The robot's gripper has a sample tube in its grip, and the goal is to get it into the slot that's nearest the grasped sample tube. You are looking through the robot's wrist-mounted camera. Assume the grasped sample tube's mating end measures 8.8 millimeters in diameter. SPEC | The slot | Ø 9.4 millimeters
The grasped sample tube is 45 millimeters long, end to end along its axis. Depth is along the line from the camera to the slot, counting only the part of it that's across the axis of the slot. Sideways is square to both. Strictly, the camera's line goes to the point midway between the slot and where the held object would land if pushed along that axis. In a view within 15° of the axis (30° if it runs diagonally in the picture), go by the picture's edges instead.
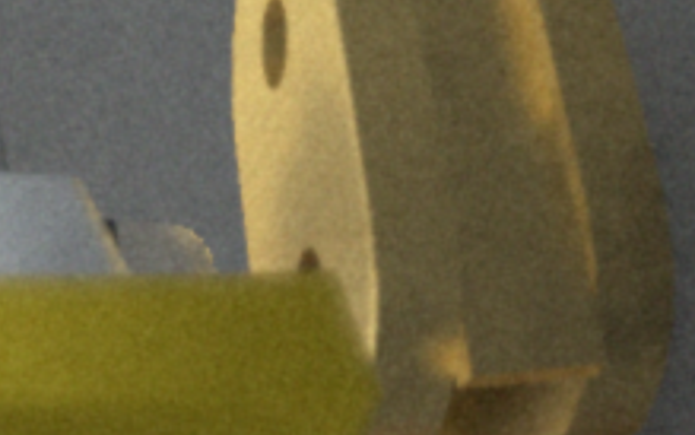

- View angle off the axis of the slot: 73 deg
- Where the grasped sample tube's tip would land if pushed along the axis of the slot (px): x=312, y=270
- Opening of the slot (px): x=308, y=299
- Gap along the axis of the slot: 9.2 mm
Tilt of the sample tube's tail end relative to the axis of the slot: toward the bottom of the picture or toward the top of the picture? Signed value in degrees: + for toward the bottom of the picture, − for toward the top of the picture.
-1
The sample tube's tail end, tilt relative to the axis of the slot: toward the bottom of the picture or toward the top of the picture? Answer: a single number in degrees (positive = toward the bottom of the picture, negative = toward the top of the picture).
-1
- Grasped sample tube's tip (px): x=210, y=273
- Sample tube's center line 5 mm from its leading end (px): x=155, y=273
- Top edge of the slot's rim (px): x=308, y=247
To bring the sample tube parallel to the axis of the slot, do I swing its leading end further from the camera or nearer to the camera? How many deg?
Nearer, 4 deg
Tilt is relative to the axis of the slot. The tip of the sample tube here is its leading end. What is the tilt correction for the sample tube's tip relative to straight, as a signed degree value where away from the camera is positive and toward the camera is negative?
-4°
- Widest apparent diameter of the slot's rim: 104 px
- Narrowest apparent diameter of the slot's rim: 31 px
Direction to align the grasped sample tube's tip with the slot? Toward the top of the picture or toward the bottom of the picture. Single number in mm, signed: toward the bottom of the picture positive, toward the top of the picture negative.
+2.6
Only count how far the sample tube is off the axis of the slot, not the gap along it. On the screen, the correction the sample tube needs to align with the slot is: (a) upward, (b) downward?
(b) downward
